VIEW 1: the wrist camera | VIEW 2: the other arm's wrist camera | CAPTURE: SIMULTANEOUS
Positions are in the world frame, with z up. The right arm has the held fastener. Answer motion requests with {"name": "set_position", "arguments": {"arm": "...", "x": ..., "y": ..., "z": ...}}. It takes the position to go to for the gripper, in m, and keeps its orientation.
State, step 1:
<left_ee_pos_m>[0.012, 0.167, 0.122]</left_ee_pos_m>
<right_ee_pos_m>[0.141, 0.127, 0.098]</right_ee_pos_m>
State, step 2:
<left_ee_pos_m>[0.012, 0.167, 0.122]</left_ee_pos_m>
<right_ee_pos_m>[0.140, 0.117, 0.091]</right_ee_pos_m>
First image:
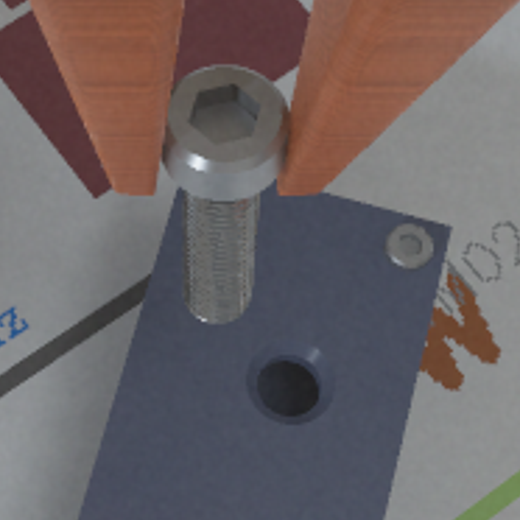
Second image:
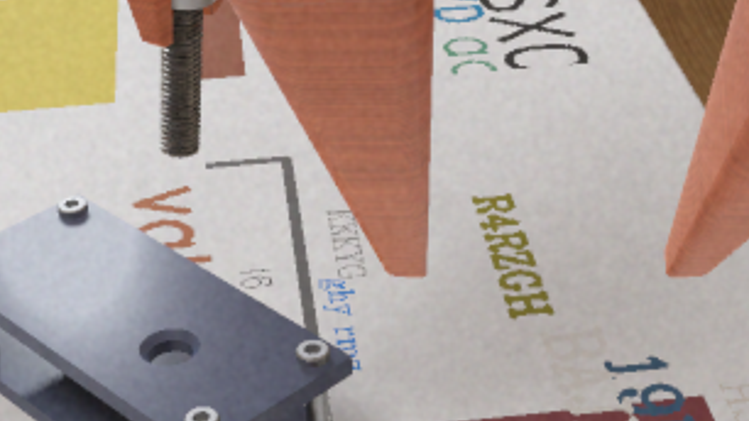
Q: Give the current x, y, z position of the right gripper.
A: [0.140, 0.117, 0.091]
